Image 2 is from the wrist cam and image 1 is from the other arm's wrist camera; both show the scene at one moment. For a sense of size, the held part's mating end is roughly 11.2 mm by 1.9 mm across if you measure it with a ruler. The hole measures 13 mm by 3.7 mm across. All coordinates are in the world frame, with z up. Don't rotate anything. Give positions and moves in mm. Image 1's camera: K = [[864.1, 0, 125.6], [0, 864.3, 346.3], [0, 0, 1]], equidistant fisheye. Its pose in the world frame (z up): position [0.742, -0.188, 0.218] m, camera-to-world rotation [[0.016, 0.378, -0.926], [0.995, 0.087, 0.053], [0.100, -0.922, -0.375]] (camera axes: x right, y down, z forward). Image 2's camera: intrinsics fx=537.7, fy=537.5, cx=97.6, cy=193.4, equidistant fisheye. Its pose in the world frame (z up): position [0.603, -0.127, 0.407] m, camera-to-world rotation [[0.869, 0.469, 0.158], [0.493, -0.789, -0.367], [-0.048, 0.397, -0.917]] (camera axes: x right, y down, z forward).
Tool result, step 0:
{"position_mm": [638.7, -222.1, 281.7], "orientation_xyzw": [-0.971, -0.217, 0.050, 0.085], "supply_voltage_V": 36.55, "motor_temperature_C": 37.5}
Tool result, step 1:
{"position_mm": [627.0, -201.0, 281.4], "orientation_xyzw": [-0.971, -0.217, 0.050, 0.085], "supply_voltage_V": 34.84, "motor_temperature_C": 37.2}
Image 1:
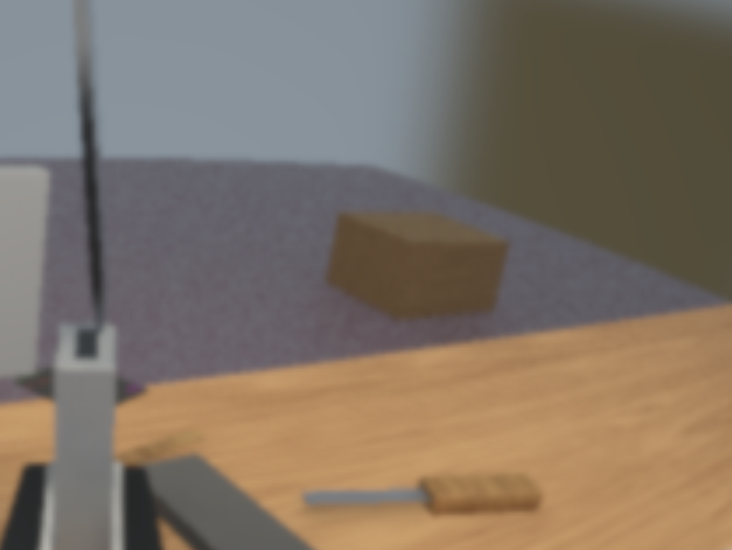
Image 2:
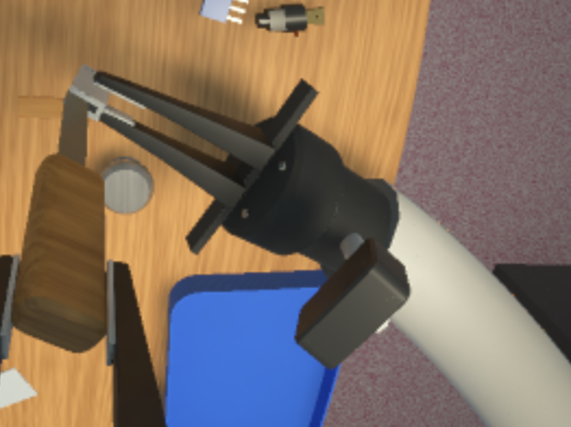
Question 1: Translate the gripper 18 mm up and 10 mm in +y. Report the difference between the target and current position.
[0.0, 10.0, 18.0]
